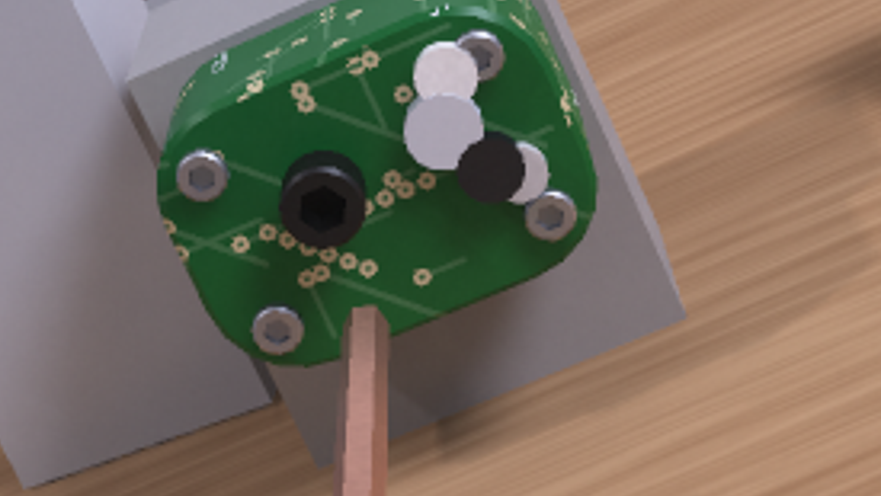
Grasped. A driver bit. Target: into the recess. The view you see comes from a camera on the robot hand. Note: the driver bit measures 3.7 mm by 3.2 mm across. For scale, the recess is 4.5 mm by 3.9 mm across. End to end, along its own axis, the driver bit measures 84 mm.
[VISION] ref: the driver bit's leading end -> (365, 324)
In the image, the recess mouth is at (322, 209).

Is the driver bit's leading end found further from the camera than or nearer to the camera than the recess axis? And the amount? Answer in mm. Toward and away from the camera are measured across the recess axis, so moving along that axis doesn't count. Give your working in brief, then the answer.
Tip at (365, 324), recess at (322, 209)
Gap along the axis ≈ 24.2 mm
Pushed straight in, it lands at (366, 226)
Its miss has a component of 15.6 px further from the camera
Scale that way ≈ 10.75 px/mm
Offset = 15.6 / 10.75 = 1.5 mm
So: 1.5 mm further
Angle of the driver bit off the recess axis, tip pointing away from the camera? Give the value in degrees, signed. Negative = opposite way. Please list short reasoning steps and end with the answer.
If it were straight, the driver bit would be seen about 21° from end-on
It's seen about 21° from end-on
Its back end leans 21 - 21 = 0°
So: 0
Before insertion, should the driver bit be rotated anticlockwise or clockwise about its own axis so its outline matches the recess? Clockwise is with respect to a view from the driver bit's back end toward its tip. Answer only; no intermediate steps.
anticlockwise
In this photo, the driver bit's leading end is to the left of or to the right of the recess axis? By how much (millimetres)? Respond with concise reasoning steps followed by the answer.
Tip at (365, 324), recess at (322, 209)
Gap along the axis ≈ 24.2 mm
Pushed straight in, it lands at (366, 226)
Its miss has a component of 44.9 px to the right
Scale that way ≈ 11.36 px/mm
Offset = 44.9 / 11.36 = 4.0 mm
So: 4.0 mm right
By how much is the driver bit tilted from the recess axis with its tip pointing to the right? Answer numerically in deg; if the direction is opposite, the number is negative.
0
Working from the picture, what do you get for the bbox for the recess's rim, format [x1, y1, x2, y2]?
[299, 186, 345, 232]
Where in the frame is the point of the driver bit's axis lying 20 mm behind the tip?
(362, 421)
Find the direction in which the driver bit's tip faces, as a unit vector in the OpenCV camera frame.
[0.06, -0.30, 0.95]
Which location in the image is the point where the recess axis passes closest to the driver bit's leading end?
(316, 305)
